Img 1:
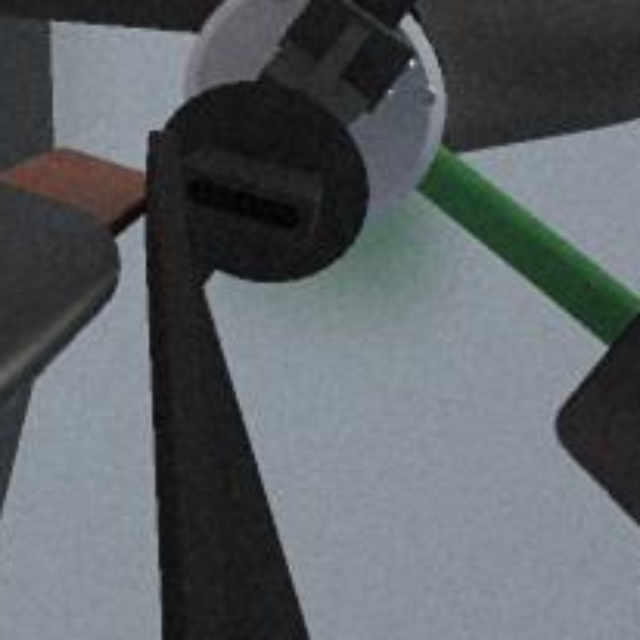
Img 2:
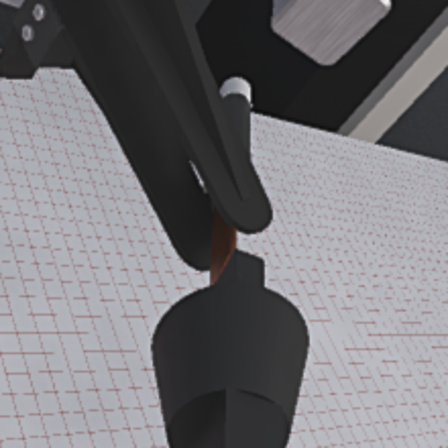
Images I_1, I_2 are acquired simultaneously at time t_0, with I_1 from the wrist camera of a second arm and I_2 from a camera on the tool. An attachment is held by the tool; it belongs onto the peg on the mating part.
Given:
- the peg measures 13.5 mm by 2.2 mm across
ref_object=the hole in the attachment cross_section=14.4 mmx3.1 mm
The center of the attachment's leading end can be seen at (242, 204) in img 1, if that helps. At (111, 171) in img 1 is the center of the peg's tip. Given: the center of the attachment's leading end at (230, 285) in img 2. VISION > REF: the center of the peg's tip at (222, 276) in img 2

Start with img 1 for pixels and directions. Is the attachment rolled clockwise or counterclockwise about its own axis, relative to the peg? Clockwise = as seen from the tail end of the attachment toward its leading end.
clockwise
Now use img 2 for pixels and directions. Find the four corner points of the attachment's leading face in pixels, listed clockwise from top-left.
(235, 246), (264, 258), (226, 322), (198, 312)
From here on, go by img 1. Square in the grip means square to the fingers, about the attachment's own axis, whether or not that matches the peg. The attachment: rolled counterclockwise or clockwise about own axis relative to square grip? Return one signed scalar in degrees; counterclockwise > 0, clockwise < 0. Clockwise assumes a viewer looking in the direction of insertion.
-23
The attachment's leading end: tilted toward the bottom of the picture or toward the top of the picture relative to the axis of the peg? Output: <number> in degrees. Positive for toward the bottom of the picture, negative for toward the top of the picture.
1
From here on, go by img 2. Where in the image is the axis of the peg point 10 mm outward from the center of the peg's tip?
(221, 304)
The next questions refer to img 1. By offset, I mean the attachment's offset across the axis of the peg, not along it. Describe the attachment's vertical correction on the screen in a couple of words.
Move it up
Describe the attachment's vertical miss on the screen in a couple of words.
Too far down
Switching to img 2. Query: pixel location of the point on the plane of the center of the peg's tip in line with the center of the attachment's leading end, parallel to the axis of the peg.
(232, 227)
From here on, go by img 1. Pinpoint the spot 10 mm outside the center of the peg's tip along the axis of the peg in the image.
(130, 160)
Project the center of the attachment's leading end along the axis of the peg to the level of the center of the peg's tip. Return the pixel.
(218, 237)
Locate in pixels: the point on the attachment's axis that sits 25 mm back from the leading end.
(262, 173)
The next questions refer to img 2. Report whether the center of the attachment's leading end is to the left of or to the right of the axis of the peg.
right
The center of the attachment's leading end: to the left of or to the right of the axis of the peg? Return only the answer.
right
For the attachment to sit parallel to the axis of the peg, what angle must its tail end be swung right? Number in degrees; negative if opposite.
0
